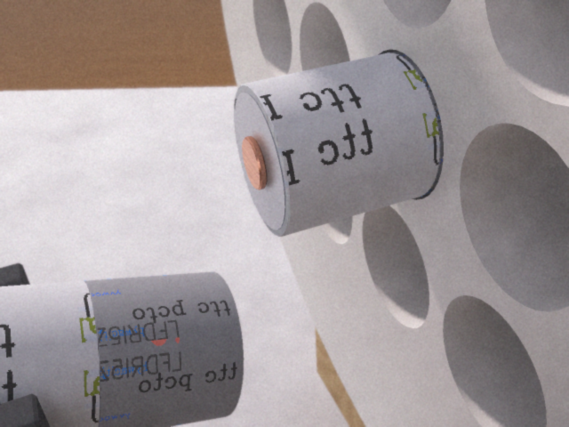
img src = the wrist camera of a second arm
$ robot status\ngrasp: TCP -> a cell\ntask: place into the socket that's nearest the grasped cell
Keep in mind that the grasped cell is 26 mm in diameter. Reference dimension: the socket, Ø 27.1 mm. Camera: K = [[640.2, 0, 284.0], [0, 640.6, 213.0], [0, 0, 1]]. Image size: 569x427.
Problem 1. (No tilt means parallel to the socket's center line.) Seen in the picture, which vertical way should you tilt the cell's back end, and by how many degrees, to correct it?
Down, 11°
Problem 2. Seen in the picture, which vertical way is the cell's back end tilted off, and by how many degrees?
Up, 11°
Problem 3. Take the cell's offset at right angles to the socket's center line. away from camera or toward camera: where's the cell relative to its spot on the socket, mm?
toward camera, 4.1 mm
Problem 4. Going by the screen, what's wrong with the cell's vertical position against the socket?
It's low
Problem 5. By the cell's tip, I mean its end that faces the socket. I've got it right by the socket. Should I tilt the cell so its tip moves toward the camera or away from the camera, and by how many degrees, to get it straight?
Tip toward the camera, 12°
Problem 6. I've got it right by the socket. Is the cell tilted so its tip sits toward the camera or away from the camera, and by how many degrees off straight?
Tip away from the camera, 12°
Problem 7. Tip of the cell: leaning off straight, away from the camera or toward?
Away
